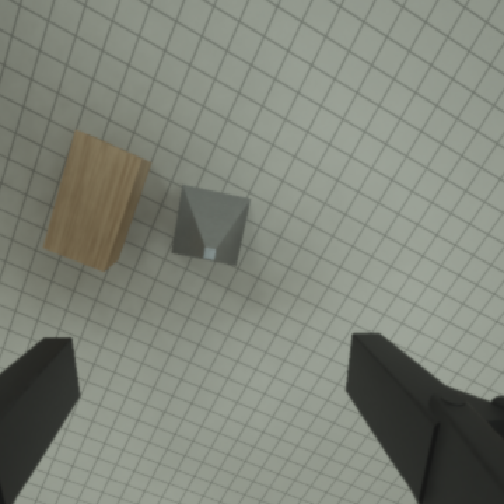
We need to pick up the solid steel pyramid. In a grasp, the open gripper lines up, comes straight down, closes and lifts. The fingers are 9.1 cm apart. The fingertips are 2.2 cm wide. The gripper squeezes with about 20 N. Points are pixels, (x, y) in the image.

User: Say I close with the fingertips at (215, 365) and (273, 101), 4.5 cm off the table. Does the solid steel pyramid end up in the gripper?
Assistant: Yes
